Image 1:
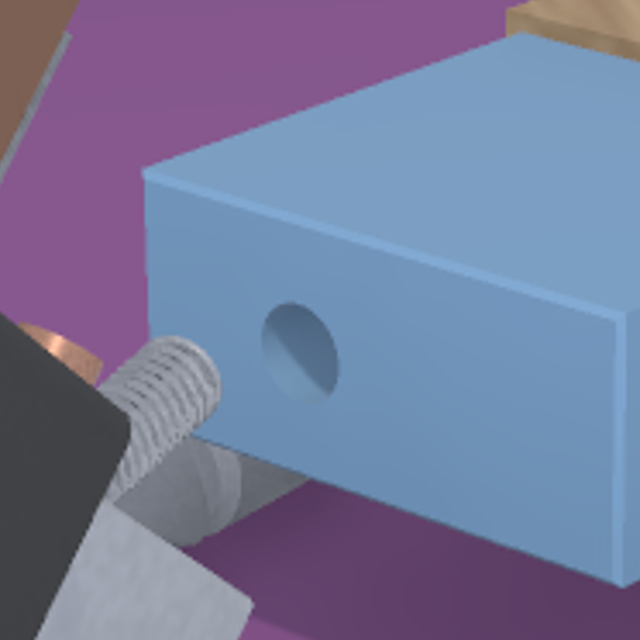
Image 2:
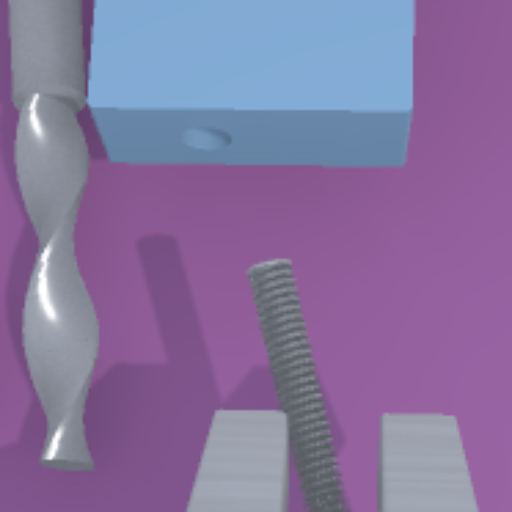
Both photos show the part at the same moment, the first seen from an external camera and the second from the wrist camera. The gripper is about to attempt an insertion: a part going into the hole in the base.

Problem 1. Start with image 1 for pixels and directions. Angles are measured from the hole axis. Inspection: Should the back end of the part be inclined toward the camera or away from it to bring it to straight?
The back end should be inclined 10° away from the camera.
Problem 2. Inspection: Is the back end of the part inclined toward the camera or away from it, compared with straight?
The back end is inclined 10° toward the camera.
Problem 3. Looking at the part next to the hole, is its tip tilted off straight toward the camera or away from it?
Its tip is tilted off away from the camera.
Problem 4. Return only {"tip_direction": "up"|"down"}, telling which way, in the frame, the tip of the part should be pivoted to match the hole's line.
{"tip_direction": "down"}
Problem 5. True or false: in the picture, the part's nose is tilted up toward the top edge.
True
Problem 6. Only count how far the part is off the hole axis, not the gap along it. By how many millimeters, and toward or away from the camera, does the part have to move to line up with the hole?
11.8 mm away from the camera.
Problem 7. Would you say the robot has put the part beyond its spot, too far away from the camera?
No
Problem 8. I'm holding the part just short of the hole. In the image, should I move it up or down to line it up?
down
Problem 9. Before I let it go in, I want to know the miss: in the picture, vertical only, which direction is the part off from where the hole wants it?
Up
